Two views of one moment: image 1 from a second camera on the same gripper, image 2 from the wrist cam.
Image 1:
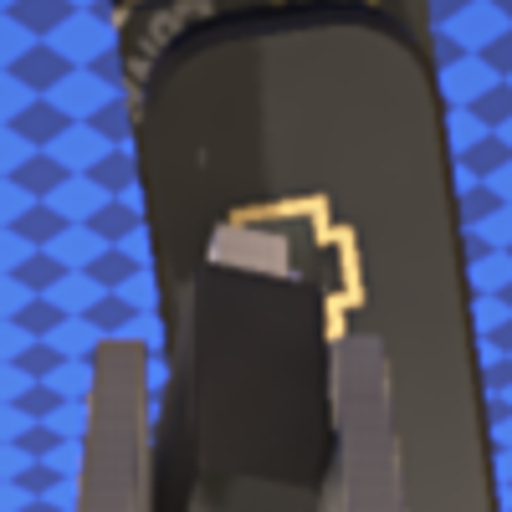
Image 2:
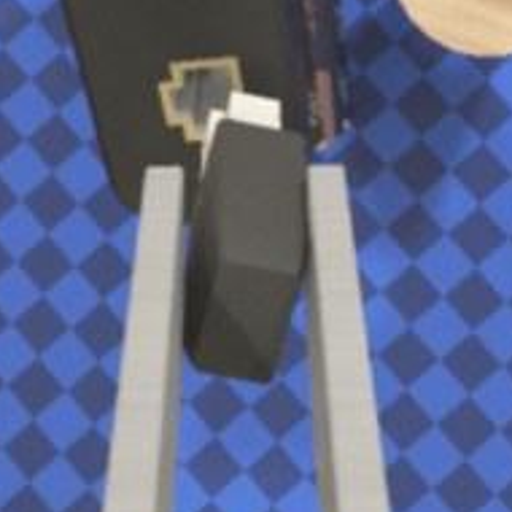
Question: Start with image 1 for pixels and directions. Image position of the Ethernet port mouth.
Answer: (287, 275)
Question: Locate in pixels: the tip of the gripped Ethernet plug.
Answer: (237, 282)
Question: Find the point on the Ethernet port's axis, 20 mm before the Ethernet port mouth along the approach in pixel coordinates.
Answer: (299, 324)
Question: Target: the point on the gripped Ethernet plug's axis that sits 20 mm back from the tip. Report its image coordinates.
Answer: (237, 387)
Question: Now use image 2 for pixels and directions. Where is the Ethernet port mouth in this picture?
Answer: (211, 99)
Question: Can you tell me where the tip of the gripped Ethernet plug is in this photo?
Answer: (245, 132)
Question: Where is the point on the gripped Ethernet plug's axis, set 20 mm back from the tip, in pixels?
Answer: (245, 204)
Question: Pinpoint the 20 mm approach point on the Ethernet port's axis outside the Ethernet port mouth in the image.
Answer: (203, 198)
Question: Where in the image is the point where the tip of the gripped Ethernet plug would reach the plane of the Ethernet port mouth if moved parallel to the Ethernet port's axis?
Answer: (246, 104)
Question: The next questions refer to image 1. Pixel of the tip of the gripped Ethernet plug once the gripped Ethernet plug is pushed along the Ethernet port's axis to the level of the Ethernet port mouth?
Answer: (235, 268)
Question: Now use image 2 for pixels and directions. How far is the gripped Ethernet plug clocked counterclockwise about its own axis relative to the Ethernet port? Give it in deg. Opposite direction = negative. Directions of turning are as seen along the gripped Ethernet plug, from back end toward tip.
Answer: -22
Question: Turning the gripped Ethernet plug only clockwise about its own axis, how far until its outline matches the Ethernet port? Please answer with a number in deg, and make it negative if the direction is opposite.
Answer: -22
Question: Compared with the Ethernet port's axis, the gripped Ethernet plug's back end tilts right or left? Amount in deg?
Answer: 1° right
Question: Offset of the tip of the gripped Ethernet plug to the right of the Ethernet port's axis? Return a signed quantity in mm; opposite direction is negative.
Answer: 5
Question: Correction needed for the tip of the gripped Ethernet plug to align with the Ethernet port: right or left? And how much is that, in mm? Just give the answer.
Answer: 5 mm left
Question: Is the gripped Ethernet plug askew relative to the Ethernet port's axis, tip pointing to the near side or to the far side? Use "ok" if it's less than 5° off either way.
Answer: far side
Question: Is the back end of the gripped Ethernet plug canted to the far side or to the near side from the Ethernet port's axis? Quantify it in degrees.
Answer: 14° to the near side
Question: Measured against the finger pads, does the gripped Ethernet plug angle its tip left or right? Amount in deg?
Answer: 0°
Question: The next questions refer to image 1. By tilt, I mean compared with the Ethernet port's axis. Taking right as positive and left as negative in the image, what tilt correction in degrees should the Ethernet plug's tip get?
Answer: -2°
